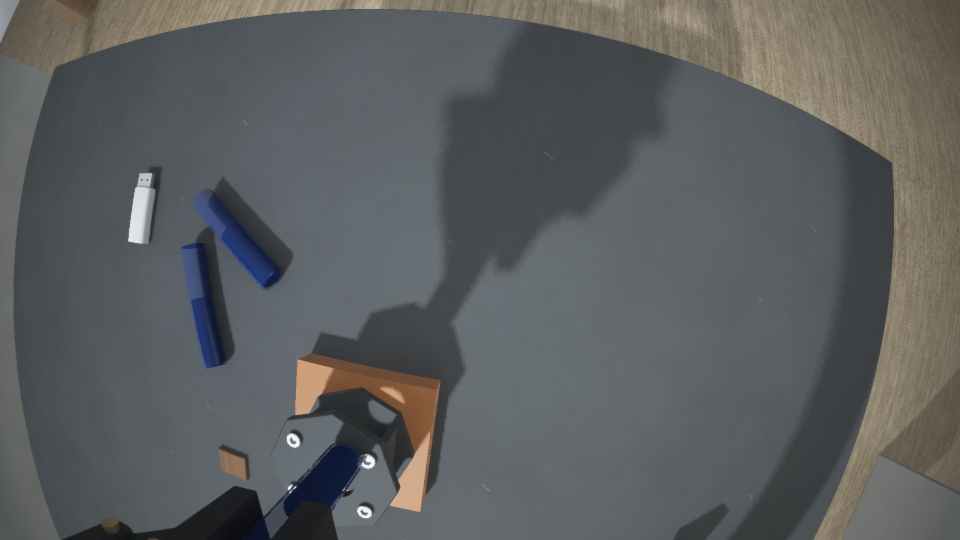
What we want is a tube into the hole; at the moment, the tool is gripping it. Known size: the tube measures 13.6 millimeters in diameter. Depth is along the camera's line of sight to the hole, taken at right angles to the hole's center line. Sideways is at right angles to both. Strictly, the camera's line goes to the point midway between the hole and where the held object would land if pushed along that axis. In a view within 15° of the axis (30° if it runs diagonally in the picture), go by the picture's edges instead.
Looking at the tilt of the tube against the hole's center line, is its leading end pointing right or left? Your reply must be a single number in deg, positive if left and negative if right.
0.0
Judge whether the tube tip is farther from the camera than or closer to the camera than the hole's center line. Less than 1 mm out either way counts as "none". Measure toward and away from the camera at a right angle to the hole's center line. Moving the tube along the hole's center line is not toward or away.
closer
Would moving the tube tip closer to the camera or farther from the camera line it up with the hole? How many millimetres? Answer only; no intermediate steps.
farther, 14.3 mm
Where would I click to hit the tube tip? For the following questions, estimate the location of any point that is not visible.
(344, 457)
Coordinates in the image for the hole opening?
(336, 481)
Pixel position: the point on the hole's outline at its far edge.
(328, 492)
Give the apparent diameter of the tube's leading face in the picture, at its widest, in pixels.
35 px
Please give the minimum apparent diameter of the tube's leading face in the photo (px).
27 px
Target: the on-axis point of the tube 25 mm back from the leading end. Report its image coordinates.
(316, 493)
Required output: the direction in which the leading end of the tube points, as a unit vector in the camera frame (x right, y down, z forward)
[0.04, -0.01, 1.00]
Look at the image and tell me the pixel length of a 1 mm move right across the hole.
2.7
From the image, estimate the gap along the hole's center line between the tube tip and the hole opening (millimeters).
3.6 mm
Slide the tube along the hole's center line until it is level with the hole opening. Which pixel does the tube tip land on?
(348, 453)
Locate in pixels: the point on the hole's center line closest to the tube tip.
(333, 486)
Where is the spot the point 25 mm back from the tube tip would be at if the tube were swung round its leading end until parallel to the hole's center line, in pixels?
(316, 493)
